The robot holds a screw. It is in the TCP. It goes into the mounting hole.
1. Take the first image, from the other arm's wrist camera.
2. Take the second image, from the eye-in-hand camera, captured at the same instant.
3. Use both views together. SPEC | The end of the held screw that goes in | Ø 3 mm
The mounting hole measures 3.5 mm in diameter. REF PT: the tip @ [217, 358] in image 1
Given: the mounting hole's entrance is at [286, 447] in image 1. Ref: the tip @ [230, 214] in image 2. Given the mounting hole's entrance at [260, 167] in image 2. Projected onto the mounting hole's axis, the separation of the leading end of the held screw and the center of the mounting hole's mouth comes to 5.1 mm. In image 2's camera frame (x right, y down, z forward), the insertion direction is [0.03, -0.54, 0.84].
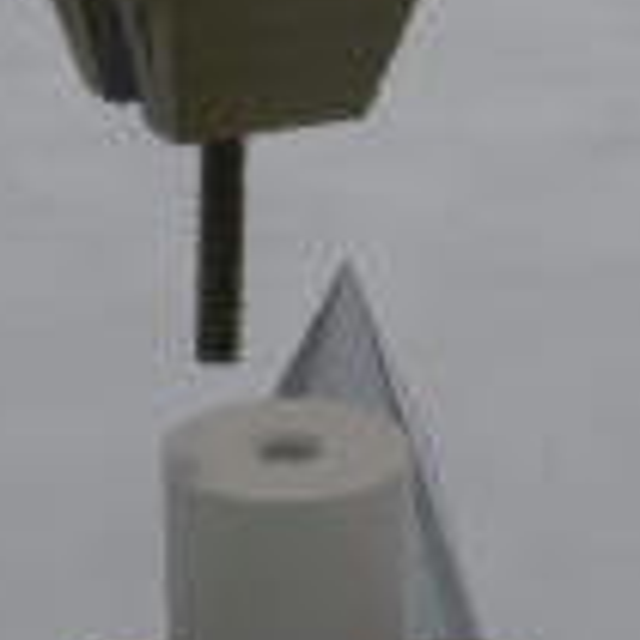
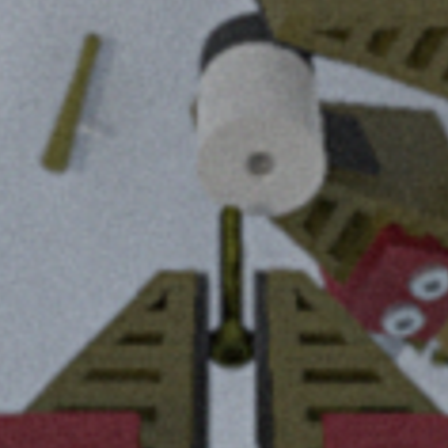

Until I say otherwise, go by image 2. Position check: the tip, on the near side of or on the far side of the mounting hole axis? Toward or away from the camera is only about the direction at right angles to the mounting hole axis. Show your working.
Image 2: tip at [230, 214], mounting hole at [260, 167]
Image 1: tip at [217, 358], mounting hole at [286, 447]
Let g be the gap along the axis, d the offset away from image 2's camera, and s the offset to the right in image 2
s ≈ -3.6 mm
In image 2 it looks 5.3 mm out along the axis: 0.61 g + 0.79 d + 0.02 s = 5.3
In image 1 it looks 5.5 mm out along the axis: 0.91 g - 0.18 d - 0.38 s = 5.5
Solving: g = 5.1 mm, d = 2.9 mm
Answer: far side
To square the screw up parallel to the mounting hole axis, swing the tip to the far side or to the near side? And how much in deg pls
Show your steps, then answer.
If it were straight, the screw would be seen about 40° from end-on
It's seen about 37° from end-on
Its rear end leans 40 - 37 = 3° to the near side, so its tip points to the far side
Answer: near side, 3°
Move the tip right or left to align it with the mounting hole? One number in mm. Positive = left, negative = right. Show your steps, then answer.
Tip at [230, 214], mounting hole at [260, 167]
Gap along the axis ≈ 5.1 mm
Pushed straight in, it lands at [230, 186]
Its miss has a component of 30.4 px left
Scale that way ≈ 8.34 px/mm
Offset = 30.4 / 8.34 = 3.6 mm
Answer: -3.6
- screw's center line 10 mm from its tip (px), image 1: [221, 203]
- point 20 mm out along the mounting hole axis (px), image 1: [282, 133]
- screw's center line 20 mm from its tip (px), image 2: [231, 331]
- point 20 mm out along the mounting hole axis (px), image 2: [264, 283]
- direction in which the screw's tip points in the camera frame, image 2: [0.03, -0.50, 0.87]
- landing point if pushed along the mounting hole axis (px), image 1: [219, 434]
